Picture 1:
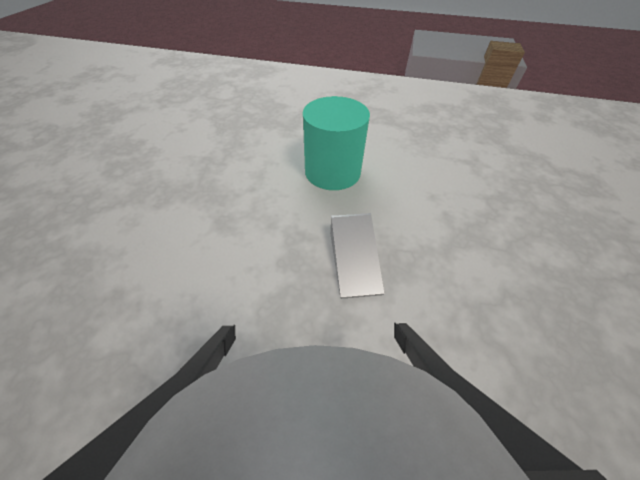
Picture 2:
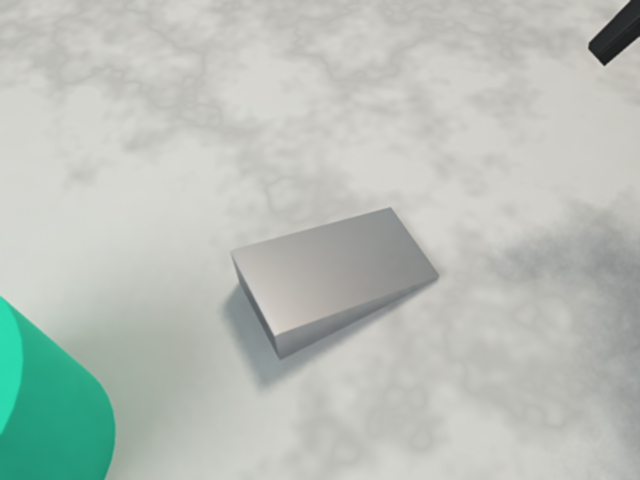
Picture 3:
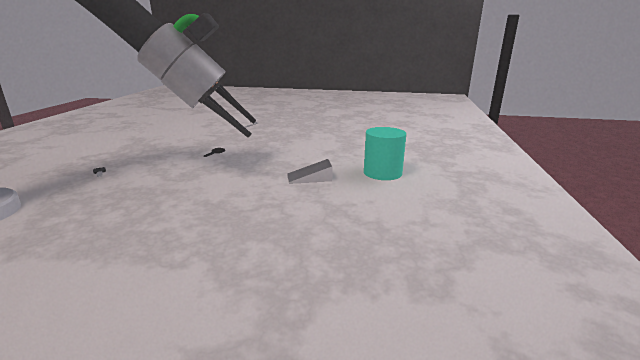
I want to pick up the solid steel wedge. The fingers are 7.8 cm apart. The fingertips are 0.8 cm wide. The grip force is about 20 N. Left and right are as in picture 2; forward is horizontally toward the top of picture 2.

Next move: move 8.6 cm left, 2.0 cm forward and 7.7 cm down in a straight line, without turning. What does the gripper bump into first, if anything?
The table
